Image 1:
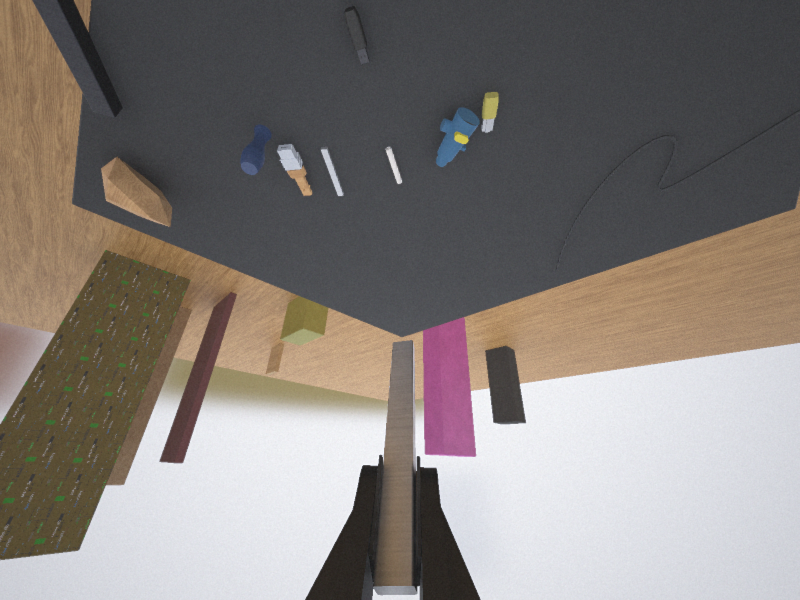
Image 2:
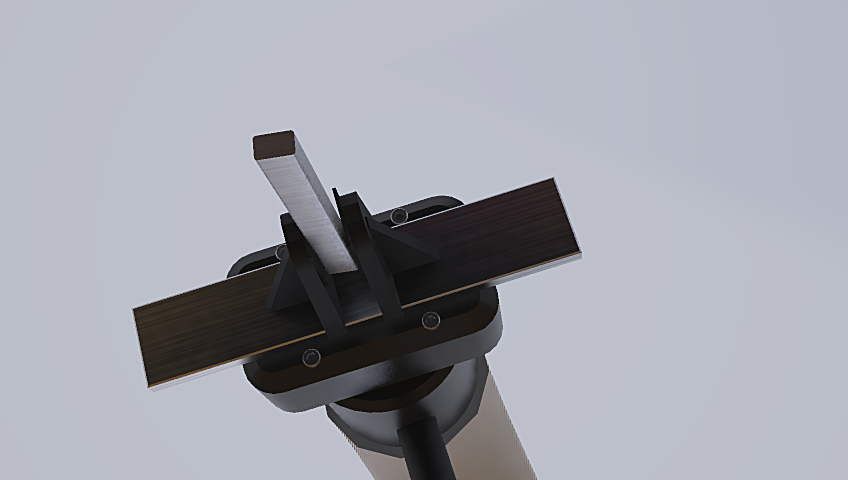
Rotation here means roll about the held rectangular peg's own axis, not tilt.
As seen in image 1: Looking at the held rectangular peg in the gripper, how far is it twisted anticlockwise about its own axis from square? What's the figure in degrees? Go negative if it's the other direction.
9.6

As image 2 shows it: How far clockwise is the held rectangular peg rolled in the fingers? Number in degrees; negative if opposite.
9.6

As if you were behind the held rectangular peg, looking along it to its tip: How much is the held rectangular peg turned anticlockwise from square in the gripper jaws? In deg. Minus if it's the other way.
9.6

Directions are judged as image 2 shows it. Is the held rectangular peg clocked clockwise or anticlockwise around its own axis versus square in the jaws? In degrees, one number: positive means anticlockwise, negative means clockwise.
-9.6
